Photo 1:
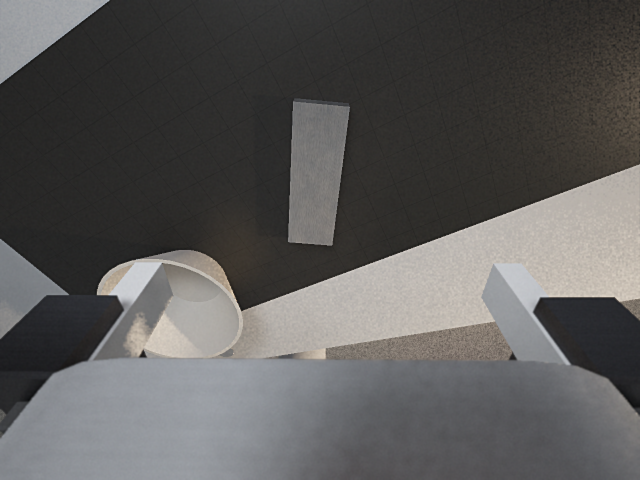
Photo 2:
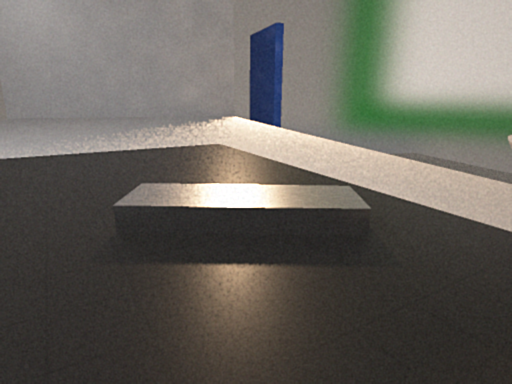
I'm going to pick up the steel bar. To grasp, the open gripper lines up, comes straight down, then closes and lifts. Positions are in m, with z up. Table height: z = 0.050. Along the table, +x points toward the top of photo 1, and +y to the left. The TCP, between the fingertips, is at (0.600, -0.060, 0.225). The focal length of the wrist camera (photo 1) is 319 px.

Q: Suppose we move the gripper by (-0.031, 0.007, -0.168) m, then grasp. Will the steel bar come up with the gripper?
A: Yes.

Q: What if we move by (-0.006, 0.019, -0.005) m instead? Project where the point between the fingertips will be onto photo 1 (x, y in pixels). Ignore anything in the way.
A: (275, 281)

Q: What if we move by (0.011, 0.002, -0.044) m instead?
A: (322, 193)

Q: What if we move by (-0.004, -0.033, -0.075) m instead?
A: (386, 194)

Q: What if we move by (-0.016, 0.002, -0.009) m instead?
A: (319, 294)

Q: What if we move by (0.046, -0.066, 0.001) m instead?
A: (583, 147)

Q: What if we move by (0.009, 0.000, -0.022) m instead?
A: (326, 223)
